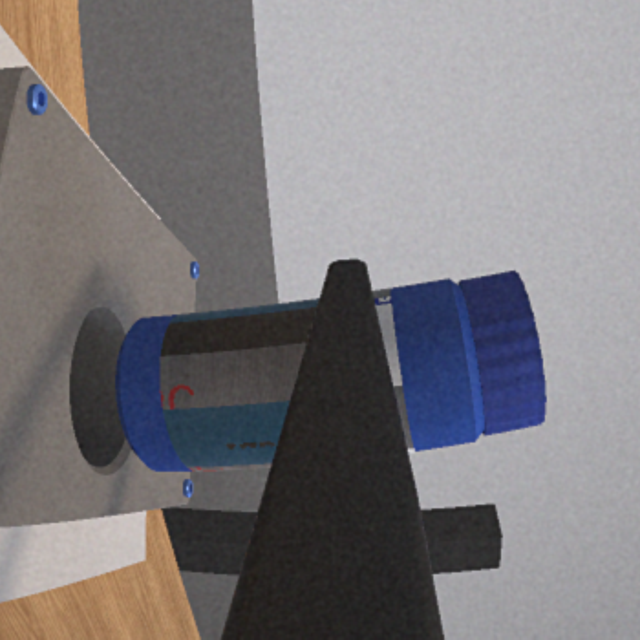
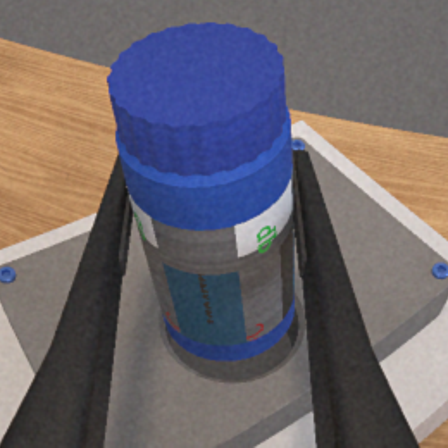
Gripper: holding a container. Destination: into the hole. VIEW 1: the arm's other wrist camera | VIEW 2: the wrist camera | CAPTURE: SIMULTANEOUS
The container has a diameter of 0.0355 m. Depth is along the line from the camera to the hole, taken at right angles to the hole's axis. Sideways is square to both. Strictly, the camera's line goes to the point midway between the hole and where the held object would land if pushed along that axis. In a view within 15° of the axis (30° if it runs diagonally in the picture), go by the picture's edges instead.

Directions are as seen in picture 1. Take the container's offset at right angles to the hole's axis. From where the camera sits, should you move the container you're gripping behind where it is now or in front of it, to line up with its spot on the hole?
Behind
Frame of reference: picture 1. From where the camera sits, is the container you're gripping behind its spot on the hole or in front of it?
In front
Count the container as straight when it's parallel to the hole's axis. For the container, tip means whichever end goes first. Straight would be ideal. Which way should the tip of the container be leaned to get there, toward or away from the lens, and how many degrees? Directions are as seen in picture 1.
Toward the lens, 3°
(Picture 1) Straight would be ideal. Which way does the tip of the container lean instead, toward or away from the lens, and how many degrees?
Away from the lens, 3°
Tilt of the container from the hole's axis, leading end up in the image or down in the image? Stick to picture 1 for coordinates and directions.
down
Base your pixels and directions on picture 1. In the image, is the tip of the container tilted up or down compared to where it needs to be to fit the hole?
down
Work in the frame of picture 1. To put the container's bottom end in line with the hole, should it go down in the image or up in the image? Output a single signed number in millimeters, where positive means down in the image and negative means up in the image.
-1
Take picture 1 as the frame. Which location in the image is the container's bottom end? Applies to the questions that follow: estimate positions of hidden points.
[146, 394]
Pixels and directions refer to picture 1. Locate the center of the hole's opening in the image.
[109, 387]
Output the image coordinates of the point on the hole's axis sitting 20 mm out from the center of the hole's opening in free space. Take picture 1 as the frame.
[191, 392]
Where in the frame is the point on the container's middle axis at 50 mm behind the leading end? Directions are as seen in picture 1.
[369, 374]
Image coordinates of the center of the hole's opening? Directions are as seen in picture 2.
[232, 320]
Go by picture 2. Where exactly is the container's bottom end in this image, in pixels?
[229, 310]
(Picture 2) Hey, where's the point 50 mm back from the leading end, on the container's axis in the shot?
[211, 190]
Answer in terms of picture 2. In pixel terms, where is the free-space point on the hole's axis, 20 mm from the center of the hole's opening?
[234, 284]
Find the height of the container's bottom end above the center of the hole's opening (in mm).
10 mm
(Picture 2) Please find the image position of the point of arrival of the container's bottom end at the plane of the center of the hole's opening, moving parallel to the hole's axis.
[228, 326]
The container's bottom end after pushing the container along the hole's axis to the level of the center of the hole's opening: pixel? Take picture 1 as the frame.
[105, 392]
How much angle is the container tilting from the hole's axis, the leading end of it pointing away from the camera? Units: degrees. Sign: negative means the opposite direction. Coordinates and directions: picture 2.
-2
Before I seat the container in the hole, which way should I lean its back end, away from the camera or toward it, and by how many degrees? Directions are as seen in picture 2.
Toward the camera, by 2 degrees.
